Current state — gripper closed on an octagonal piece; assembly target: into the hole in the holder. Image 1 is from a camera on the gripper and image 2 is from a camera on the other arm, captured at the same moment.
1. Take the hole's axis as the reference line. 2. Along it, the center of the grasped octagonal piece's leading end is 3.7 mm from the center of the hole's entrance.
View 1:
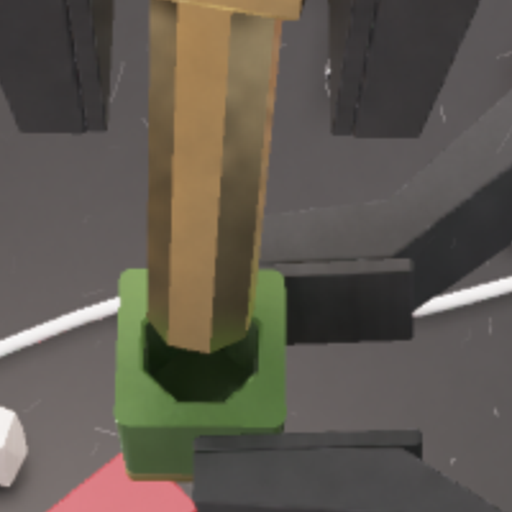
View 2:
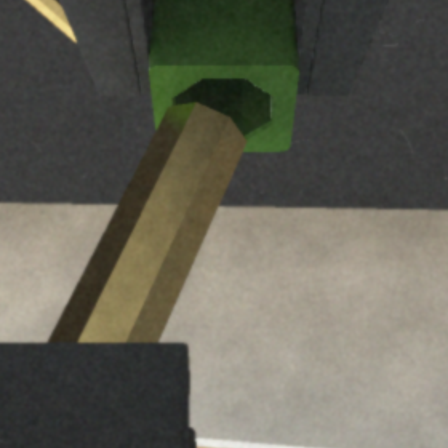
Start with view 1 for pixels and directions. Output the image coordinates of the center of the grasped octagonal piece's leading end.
x=200, y=312
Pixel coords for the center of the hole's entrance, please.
x=201, y=346
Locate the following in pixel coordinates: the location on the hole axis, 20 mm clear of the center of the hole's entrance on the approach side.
x=200, y=274
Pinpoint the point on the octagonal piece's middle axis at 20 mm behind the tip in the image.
x=207, y=181
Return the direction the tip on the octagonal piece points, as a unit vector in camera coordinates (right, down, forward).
[-0.04, 0.67, 0.74]
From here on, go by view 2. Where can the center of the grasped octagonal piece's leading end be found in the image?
x=204, y=133
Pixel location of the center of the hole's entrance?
x=224, y=111
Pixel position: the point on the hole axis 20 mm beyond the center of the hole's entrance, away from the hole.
x=224, y=237
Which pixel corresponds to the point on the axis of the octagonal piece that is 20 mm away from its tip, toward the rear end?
x=147, y=252
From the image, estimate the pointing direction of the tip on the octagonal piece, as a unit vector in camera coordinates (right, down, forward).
[0.34, -0.80, 0.49]
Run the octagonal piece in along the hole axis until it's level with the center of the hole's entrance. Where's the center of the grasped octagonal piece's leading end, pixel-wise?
x=204, y=111
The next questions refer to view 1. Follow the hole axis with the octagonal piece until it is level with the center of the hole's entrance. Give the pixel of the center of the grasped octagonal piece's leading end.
x=200, y=324
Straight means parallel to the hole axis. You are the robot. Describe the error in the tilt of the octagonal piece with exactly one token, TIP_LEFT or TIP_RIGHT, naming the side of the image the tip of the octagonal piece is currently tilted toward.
TIP_LEFT
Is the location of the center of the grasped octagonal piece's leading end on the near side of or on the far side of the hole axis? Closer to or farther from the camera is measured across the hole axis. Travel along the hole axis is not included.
far side
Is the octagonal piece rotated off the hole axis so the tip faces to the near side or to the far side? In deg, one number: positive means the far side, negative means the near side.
-20
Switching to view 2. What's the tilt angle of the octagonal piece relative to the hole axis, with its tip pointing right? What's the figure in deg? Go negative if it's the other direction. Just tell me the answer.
20
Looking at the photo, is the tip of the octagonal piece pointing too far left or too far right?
It's pointing too far right.
